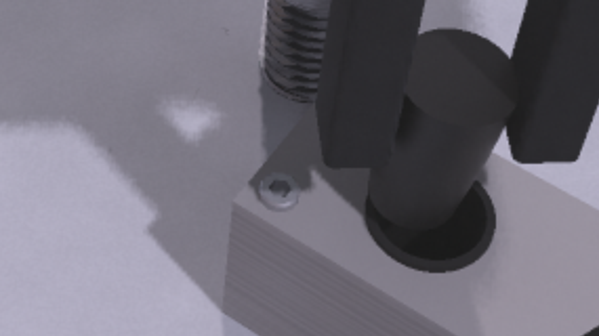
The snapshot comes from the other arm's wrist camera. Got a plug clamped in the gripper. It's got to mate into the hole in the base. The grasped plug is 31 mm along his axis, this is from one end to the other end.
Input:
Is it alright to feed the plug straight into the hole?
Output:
No. Tilt the plug's back end 5° to the left, pivoting on its tip. Move the plug 4 mm to the right and 1 mm nearer to the camera. Then slide it straight in.
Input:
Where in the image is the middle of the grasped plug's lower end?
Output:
[412, 191]
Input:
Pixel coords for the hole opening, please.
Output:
[430, 212]
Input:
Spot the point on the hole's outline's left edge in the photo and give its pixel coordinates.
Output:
[375, 197]
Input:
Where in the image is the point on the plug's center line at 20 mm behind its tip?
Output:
[441, 119]
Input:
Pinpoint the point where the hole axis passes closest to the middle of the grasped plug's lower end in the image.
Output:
[433, 201]
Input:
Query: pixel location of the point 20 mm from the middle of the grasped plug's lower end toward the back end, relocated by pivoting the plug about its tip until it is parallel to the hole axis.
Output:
[430, 118]
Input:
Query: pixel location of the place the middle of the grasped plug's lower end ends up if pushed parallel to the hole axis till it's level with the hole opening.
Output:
[409, 202]
